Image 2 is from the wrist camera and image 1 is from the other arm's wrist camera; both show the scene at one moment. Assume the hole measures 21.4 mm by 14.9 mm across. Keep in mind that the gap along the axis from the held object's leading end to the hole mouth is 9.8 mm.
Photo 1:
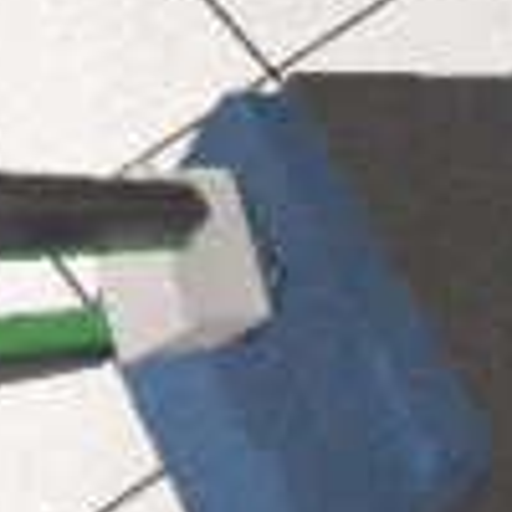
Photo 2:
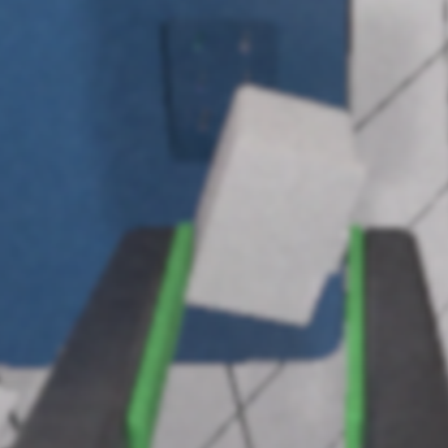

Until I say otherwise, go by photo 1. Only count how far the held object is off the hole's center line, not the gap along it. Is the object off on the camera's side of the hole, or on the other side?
the camera's side

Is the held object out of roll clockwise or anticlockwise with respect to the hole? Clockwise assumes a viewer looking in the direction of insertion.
clockwise

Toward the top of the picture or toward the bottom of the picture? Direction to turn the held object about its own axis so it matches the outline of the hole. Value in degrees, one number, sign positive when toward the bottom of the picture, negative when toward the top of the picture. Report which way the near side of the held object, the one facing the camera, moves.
-18

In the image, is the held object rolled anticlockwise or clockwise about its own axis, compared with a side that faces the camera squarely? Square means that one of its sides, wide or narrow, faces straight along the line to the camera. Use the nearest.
anticlockwise

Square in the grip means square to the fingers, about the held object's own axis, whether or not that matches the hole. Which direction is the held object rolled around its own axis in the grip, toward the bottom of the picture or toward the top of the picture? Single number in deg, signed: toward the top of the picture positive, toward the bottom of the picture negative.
-18

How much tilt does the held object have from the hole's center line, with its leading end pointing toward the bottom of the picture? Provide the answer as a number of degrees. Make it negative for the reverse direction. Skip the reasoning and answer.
1

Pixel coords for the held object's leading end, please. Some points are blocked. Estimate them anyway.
(220, 259)

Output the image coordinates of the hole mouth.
(239, 258)

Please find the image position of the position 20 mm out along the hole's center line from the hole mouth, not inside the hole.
(119, 266)

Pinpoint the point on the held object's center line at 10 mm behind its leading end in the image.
(161, 262)

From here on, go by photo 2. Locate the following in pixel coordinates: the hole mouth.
(221, 93)

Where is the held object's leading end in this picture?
(273, 167)

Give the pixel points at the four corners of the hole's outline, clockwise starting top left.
(157, 18), (277, 20), (280, 163), (169, 163)

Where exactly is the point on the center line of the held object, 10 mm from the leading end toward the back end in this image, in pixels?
(272, 214)

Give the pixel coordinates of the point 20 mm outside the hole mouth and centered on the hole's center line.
(203, 176)

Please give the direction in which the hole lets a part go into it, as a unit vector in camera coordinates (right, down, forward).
[-0.11, -0.48, 0.87]

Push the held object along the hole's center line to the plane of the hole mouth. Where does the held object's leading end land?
(277, 128)

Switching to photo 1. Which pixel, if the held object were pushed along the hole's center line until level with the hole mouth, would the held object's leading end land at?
(278, 255)
